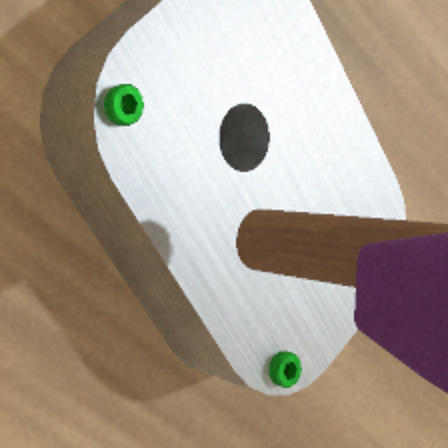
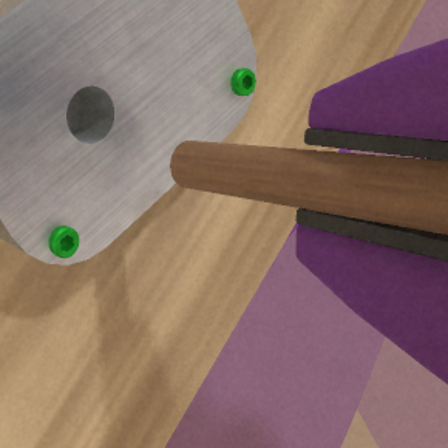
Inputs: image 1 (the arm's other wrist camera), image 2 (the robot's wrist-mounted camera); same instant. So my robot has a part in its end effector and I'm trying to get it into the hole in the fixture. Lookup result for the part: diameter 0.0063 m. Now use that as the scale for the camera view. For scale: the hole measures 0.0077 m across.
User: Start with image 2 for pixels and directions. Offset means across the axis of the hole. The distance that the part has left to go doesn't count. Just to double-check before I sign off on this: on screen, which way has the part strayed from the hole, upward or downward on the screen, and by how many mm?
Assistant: Downward, 4.5 mm
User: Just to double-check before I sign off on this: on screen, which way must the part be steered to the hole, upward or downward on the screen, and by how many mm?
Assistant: Upward, 4.5 mm
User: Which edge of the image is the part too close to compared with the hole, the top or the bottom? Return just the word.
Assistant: bottom
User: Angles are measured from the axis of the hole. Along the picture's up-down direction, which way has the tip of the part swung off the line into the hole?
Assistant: Downward
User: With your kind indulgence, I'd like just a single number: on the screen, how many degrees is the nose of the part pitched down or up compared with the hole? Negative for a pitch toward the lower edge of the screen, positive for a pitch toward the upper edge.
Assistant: -3°
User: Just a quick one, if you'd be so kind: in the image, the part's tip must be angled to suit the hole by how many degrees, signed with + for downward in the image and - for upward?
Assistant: -3°
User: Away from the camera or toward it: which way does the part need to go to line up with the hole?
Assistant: toward
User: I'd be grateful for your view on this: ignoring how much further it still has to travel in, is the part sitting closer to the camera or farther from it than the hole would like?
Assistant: farther
